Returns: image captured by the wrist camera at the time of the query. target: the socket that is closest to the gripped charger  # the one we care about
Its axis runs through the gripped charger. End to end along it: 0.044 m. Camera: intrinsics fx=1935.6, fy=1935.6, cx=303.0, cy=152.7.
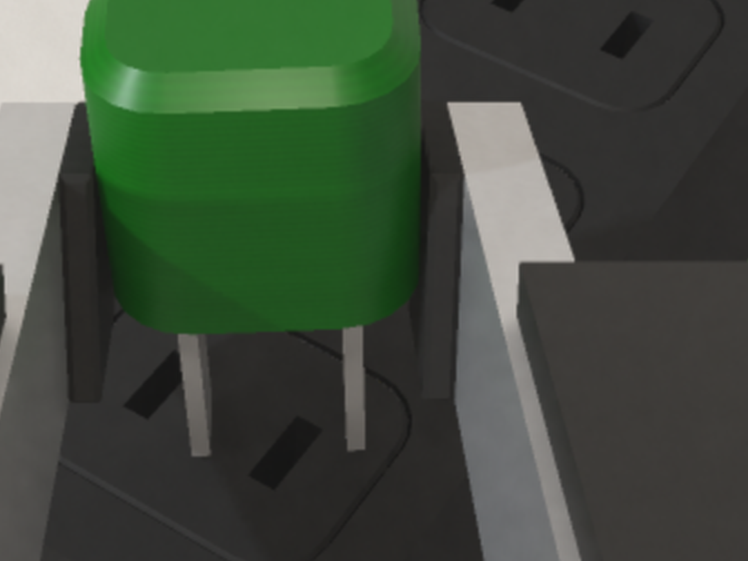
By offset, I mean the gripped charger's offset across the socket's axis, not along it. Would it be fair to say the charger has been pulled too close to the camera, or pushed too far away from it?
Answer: pulled

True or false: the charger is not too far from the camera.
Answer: True

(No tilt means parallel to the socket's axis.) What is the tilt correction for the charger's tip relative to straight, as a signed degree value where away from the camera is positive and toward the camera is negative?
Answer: +3°

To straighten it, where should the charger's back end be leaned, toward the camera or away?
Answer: It should be leaned toward the camera.

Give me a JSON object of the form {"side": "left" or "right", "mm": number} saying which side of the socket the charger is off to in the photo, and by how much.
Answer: {"side": "right", "mm": 4.7}

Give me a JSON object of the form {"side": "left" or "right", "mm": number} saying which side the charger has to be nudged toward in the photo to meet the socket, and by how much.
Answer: {"side": "left", "mm": 4.7}

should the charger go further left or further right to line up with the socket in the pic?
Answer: further left

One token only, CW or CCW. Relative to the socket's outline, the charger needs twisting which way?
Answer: CW

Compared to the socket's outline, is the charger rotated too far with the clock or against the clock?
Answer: against

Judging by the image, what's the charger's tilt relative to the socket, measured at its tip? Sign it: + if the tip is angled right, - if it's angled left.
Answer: 4°

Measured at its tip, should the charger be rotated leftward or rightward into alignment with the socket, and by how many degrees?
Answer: Leftward, 4°
